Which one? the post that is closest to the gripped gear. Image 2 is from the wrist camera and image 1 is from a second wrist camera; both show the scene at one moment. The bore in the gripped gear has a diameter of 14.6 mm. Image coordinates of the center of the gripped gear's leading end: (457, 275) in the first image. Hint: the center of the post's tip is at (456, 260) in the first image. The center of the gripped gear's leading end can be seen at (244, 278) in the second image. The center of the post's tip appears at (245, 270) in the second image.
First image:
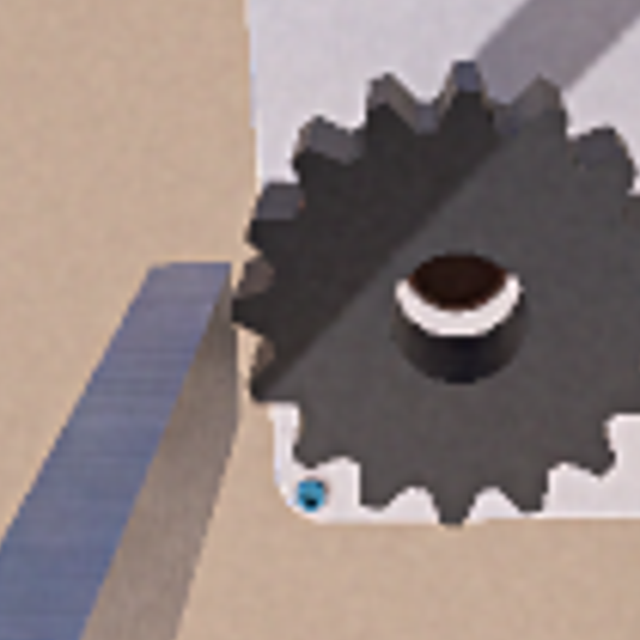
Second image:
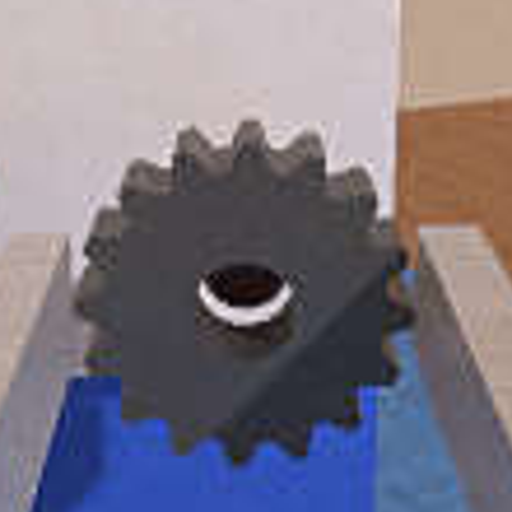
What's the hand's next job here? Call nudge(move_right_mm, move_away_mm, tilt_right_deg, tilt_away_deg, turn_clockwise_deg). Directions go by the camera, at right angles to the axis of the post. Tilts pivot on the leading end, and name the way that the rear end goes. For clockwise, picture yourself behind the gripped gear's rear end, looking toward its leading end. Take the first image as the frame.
nudge(0.0, -0.4, 0, 0, 0)
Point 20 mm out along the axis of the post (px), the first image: (458, 312)
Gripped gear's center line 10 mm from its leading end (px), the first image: (458, 302)
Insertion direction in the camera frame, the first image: [0.00, -0.41, 0.91]
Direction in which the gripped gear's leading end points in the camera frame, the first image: [-0.01, -0.41, 0.91]
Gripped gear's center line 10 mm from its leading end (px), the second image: (244, 299)
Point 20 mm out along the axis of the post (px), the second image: (245, 314)
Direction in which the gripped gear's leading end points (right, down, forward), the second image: [0.01, -0.40, 0.91]
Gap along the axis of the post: 0.50 cm
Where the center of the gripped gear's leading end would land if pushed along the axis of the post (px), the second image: (244, 268)
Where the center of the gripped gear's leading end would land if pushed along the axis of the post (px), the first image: (457, 263)
